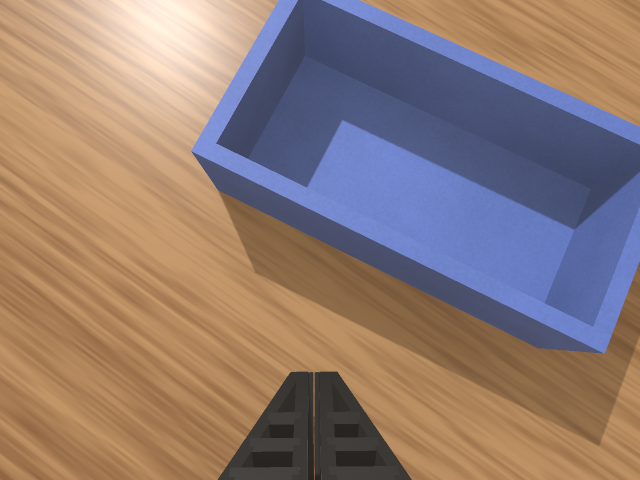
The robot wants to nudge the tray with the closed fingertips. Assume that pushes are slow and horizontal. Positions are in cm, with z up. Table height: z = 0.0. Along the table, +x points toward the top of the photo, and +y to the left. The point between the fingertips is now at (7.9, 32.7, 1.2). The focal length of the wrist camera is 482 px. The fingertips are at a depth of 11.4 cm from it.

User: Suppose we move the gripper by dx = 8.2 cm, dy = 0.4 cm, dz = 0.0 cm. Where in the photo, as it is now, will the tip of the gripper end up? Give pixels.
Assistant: (298, 66)

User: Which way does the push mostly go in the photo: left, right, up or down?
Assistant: up

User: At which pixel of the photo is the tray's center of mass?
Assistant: (420, 175)

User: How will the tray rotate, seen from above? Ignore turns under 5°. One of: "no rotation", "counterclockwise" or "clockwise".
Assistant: clockwise

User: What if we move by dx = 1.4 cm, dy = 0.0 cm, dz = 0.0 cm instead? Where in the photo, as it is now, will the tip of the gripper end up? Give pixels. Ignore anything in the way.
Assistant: (314, 326)

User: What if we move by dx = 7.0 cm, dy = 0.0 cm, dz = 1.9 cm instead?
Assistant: (314, 67)
